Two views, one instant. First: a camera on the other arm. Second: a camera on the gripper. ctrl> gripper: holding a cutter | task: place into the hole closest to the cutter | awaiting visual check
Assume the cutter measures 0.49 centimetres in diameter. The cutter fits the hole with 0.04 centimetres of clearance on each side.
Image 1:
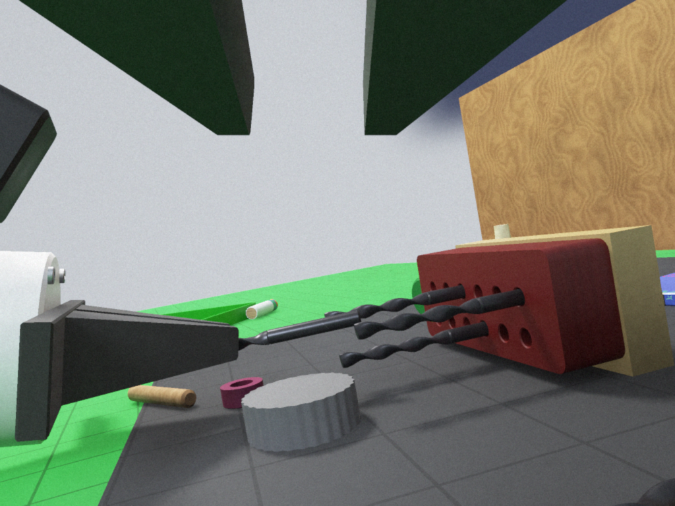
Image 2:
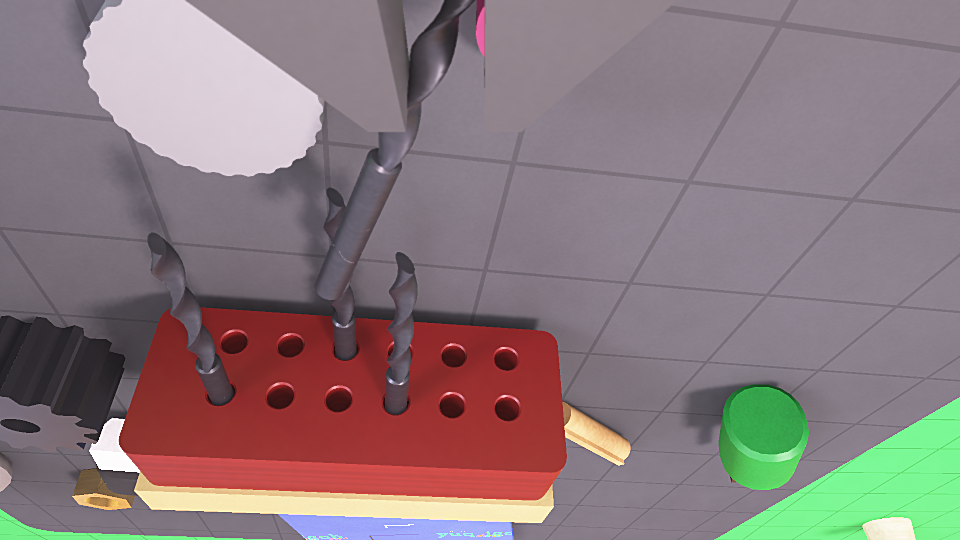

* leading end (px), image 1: (360, 317)
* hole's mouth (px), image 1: (477, 293)
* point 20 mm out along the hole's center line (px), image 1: (425, 304)
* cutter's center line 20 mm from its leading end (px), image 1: (301, 330)
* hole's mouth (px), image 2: (338, 398)
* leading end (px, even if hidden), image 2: (328, 289)
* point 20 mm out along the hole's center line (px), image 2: (334, 355)
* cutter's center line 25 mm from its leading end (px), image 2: (372, 190)
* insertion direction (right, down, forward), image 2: [-0.13, 0.59, 0.79]
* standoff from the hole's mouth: 4.3 cm
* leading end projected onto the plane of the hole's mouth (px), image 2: (339, 399)
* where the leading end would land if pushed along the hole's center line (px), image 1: (477, 292)

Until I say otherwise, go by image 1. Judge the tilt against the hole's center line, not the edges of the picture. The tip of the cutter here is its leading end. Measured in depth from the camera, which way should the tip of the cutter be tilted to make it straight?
Away from the camera

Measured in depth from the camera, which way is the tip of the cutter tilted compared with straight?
Toward the camera
